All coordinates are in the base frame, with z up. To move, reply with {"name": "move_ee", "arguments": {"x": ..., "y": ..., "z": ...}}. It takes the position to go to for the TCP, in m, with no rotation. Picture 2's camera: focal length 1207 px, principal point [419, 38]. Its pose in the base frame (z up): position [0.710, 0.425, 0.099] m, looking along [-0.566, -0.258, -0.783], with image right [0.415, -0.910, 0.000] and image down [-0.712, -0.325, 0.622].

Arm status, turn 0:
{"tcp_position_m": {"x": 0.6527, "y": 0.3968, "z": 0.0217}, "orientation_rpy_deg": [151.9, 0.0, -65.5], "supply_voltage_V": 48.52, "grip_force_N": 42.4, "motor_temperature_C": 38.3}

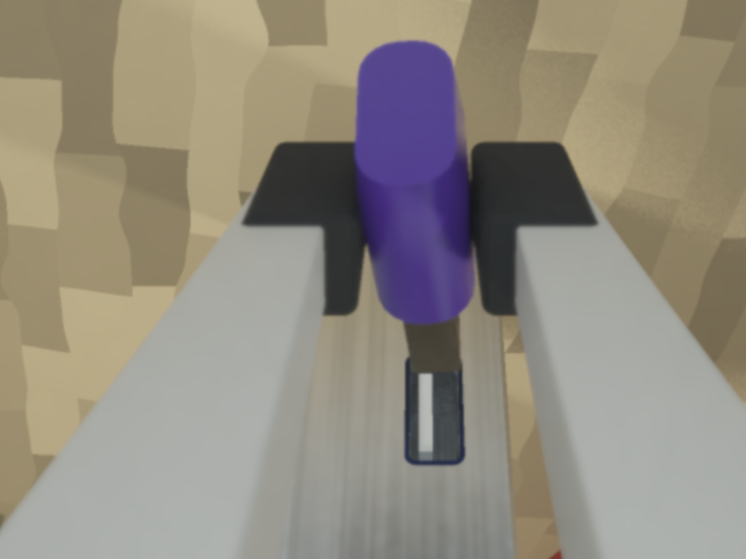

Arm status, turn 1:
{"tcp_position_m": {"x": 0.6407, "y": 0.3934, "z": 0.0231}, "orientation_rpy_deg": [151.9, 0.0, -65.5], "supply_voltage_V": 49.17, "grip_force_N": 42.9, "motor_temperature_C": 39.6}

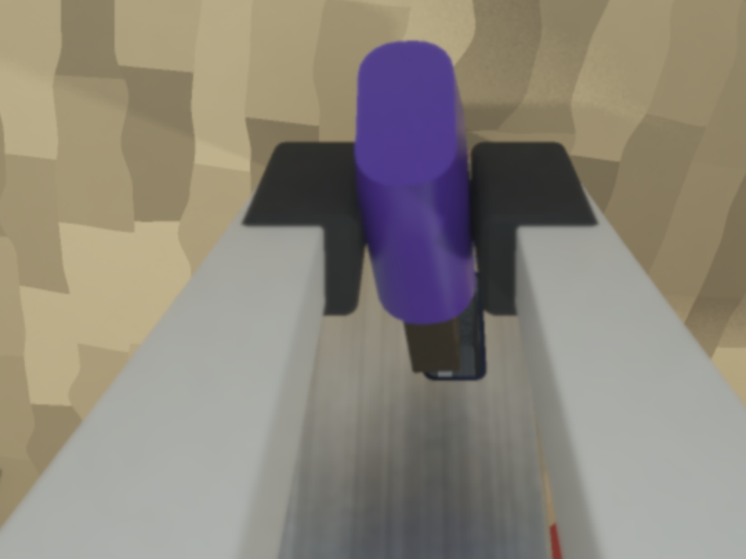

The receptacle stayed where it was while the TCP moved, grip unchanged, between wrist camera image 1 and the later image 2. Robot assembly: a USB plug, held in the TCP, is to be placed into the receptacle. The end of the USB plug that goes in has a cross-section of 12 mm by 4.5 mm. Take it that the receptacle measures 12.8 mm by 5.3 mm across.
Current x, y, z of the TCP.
{"x": 0.6407, "y": 0.3934, "z": 0.0231}
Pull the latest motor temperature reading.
39.6 C
